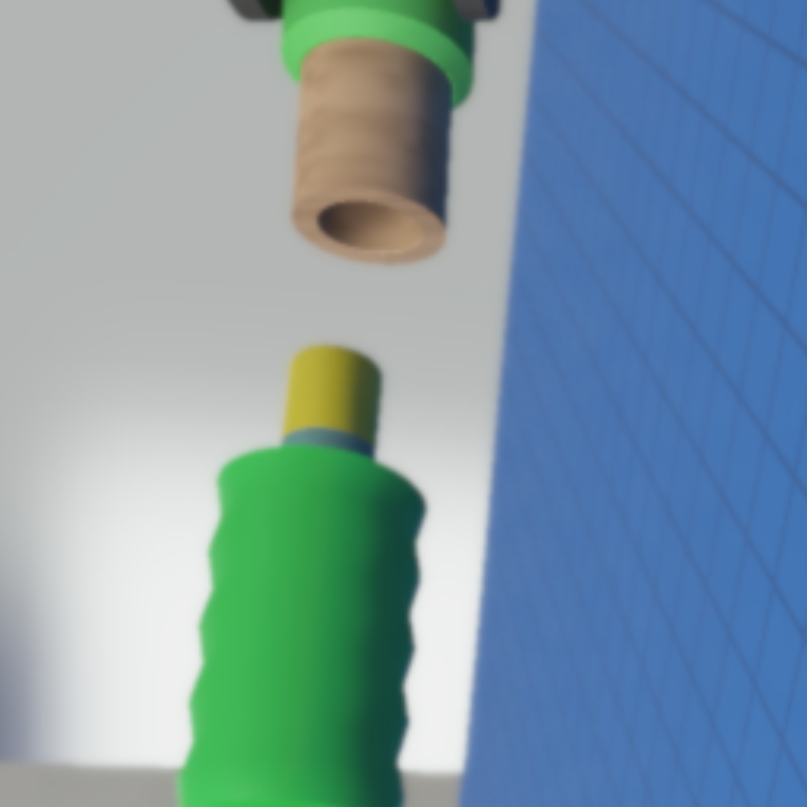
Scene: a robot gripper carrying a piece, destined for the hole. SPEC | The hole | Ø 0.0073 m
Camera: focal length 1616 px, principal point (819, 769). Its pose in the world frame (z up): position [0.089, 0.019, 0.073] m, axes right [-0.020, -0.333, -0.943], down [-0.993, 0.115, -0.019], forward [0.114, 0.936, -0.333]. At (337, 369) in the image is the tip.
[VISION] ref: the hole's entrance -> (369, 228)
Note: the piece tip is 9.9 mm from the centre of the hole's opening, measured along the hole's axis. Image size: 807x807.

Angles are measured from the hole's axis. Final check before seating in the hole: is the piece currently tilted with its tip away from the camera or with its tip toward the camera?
It is tilted with its tip 8.6° away from the camera.

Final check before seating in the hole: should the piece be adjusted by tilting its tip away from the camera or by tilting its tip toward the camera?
It should be adjusted by tilting its tip 8.6° toward the camera.

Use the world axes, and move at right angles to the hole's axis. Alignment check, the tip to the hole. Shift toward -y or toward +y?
-y

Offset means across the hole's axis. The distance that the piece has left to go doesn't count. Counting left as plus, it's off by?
2 mm

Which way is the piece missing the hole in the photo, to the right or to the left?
It's missing it to the left.

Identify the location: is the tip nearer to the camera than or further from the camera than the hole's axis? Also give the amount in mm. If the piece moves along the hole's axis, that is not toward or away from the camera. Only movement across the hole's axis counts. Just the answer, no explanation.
Further, 3 mm

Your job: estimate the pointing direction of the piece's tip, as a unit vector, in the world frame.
[0.97, 0.21, -0.08]

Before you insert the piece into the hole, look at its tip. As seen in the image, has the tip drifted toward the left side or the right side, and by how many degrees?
The right side, 2.0 degrees

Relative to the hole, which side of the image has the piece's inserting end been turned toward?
Right

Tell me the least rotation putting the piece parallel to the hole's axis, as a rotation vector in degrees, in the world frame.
[0, -2, -8]

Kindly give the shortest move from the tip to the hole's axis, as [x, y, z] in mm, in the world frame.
[0.1, -3.3, -1.6]

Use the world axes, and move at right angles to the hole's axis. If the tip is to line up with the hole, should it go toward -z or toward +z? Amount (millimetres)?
-z, 2 mm
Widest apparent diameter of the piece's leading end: 96 px
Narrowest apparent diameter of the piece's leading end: 49 px
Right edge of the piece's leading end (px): (384, 376)
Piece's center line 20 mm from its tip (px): (311, 614)
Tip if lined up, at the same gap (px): (362, 354)
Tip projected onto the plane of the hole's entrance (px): (344, 245)
